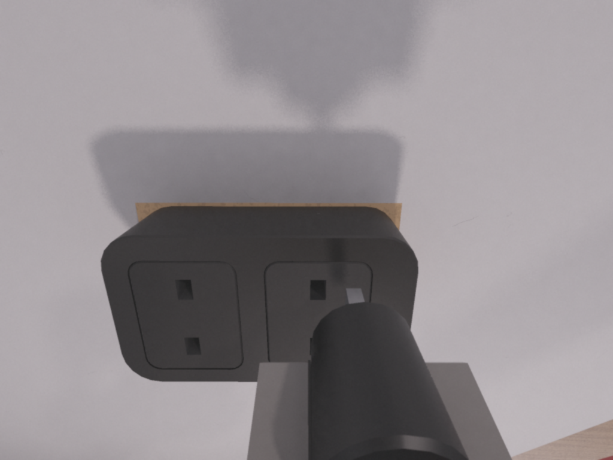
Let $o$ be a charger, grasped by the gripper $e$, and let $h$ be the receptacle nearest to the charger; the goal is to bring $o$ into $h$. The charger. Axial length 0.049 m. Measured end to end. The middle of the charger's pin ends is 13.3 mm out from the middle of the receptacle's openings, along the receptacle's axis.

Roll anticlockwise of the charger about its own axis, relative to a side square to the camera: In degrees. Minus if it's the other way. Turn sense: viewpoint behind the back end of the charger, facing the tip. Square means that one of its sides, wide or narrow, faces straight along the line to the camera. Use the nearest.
-11
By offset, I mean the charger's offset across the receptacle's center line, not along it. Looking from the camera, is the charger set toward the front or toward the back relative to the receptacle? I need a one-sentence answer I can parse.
It is set toward the front.
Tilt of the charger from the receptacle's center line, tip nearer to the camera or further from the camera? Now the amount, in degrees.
0 degrees
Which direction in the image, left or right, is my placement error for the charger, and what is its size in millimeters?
Right, 10 mm
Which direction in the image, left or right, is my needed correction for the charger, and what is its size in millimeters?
Left, 10 mm
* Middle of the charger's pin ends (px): (350, 330)
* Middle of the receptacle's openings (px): (317, 319)
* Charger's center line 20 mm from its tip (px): (361, 386)
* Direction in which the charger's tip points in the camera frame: [0.00, -0.36, 0.93]
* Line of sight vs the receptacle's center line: 36 degrees
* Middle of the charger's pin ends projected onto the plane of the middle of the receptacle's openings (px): (345, 304)
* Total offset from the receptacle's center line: 11 mm
